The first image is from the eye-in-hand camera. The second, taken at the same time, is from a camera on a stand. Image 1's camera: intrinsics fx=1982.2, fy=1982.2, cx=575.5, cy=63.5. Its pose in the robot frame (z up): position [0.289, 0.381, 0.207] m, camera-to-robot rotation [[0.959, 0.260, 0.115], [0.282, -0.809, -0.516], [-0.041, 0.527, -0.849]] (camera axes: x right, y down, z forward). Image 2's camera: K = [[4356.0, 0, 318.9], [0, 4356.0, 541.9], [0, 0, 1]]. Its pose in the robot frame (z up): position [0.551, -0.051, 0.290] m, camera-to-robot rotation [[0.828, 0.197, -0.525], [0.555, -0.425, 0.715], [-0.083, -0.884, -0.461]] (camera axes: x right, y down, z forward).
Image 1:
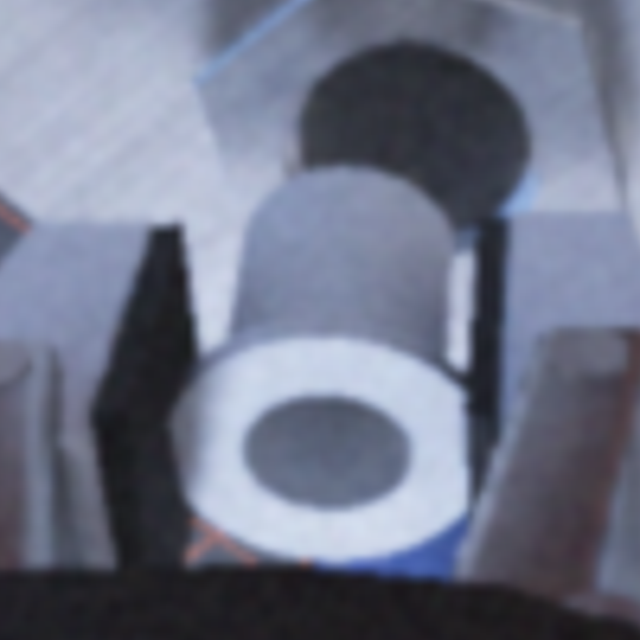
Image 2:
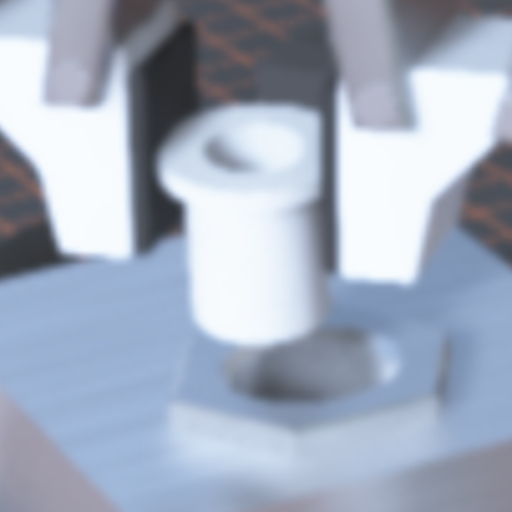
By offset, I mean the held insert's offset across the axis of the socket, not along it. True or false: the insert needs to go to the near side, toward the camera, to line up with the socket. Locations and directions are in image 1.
True

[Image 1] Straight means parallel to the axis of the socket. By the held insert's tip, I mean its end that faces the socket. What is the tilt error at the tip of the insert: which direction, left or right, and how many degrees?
Left, 5°
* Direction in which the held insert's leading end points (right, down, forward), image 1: [-0.02, -0.59, 0.81]
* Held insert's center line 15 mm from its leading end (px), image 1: [332, 403]
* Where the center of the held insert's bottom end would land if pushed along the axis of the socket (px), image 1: [363, 183]
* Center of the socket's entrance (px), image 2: [310, 364]
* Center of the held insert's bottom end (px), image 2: [262, 307]
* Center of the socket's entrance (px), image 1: [412, 152]
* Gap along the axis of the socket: 8.0 mm
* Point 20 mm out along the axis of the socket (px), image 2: [294, 196]
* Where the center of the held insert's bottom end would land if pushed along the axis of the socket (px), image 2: [269, 373]
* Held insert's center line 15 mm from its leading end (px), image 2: [255, 185]
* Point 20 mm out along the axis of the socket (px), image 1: [378, 326]
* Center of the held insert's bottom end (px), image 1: [348, 249]

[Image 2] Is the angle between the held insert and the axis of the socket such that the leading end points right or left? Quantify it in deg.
Left, 2°

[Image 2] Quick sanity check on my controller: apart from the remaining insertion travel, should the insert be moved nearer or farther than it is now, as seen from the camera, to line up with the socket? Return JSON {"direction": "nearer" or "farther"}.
{"direction": "farther"}

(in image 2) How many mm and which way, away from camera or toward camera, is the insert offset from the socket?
1.5 mm toward the camera.
